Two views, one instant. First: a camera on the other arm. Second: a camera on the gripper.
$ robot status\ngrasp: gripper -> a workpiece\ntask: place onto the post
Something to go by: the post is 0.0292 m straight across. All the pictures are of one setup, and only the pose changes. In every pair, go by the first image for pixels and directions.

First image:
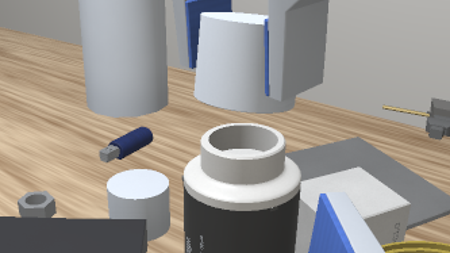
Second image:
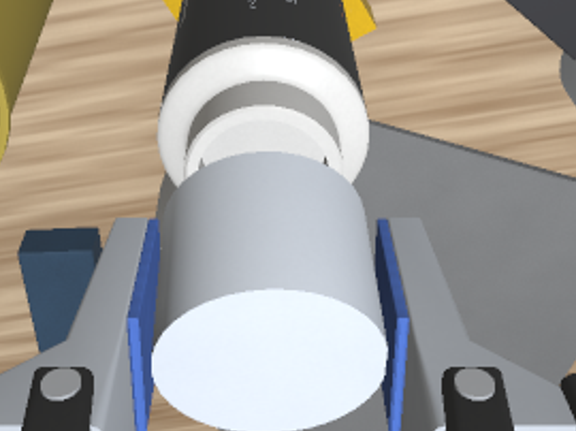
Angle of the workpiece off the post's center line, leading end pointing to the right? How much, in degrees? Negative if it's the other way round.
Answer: -5
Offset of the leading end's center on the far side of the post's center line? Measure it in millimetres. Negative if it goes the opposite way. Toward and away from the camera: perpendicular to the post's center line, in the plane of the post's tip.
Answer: 0.1
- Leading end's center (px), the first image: (244, 99)
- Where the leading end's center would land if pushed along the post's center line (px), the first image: (243, 138)

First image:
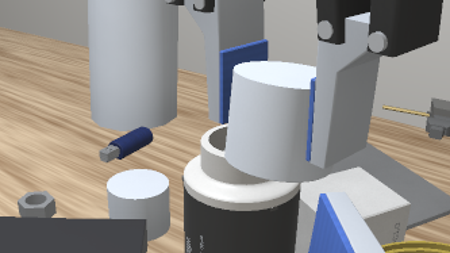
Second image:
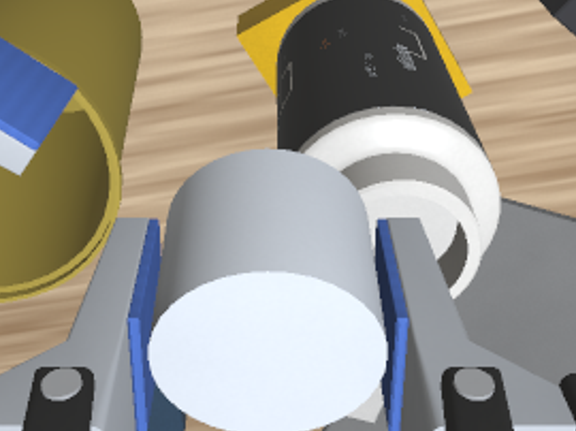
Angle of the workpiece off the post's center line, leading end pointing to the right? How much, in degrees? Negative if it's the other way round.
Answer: -5
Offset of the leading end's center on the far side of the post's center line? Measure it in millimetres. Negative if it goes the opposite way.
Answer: -20.8
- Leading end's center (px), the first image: (278, 160)
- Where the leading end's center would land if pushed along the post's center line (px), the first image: (278, 168)
